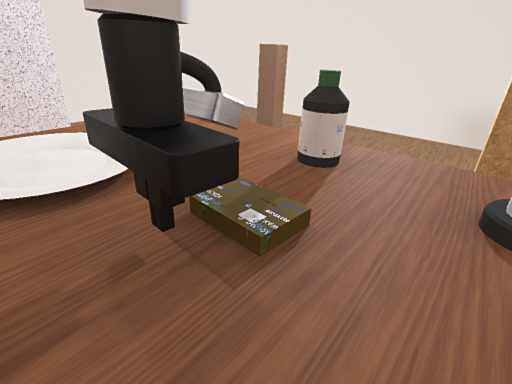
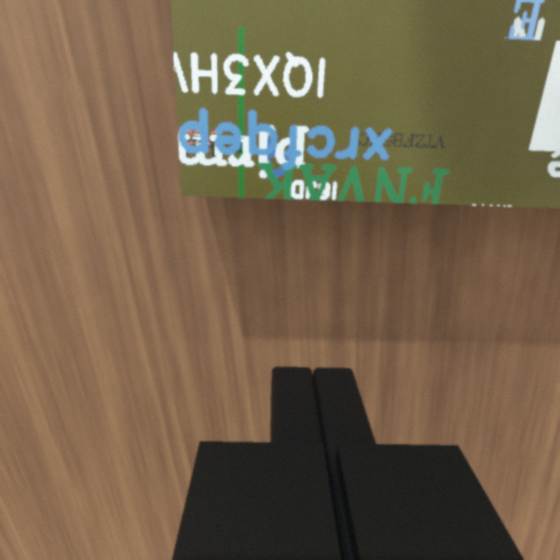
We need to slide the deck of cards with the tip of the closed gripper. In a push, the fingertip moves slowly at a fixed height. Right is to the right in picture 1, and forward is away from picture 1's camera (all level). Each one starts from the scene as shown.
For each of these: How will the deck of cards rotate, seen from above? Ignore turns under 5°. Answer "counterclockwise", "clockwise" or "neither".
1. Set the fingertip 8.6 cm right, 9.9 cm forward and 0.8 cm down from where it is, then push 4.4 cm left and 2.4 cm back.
counterclockwise
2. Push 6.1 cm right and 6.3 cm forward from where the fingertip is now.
clockwise
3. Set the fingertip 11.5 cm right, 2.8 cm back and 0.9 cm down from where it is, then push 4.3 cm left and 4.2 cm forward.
clockwise
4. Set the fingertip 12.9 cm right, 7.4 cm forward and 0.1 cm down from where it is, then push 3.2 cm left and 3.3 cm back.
clockwise
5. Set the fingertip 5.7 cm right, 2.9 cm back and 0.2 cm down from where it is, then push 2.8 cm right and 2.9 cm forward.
counterclockwise
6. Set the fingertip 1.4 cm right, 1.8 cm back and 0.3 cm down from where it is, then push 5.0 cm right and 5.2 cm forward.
neither
